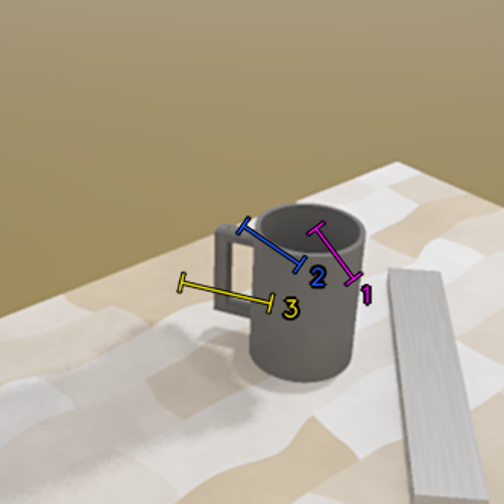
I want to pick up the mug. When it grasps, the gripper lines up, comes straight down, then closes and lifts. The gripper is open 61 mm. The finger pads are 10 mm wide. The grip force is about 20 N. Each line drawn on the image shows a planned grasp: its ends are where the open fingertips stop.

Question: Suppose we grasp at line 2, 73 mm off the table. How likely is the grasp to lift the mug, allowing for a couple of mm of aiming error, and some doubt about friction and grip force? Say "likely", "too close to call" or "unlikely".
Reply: likely
